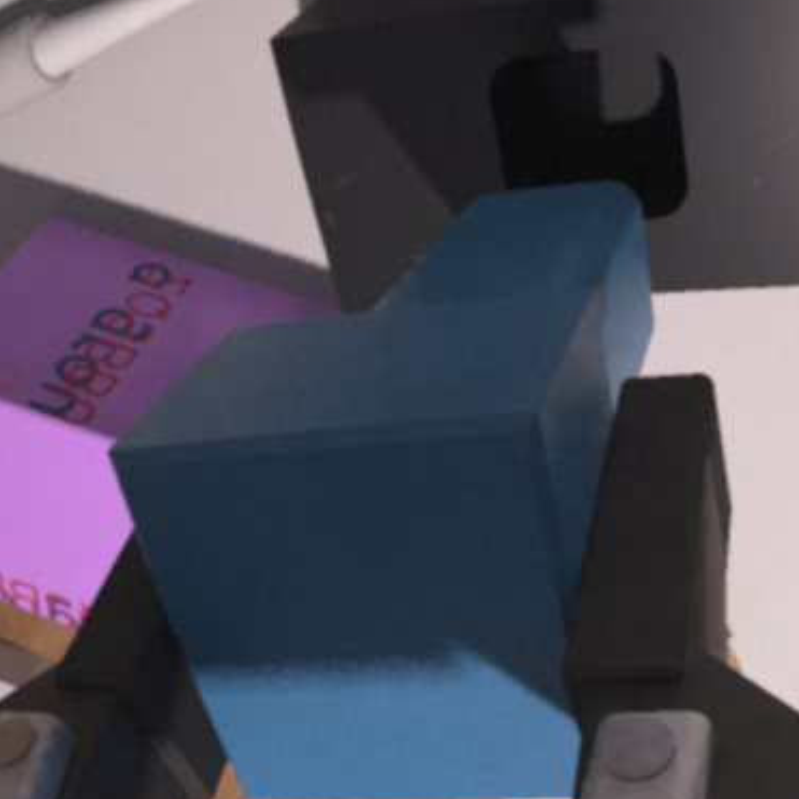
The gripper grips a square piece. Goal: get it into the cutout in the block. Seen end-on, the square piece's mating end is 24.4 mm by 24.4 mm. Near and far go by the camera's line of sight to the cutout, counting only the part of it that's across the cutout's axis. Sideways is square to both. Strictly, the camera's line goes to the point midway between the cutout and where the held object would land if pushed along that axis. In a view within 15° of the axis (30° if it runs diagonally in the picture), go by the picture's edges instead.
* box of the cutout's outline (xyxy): [482, 42, 692, 230]
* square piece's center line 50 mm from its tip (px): (465, 440)
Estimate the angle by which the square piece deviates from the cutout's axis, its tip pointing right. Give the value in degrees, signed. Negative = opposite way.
4.2
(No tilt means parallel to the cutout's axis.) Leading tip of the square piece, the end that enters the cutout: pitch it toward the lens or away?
Toward the lens
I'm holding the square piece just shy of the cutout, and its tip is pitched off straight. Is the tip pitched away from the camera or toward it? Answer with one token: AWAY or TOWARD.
AWAY
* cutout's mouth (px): (589, 139)
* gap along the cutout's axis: 18 mm
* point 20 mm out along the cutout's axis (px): (563, 201)
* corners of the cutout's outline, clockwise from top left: (482, 61), (674, 42), (692, 216), (514, 230)
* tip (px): (559, 273)
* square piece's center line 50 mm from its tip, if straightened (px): (476, 521)
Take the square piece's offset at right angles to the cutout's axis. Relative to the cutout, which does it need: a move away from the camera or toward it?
toward
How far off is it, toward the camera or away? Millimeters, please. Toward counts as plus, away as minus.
-12 mm
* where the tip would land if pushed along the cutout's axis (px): (581, 213)
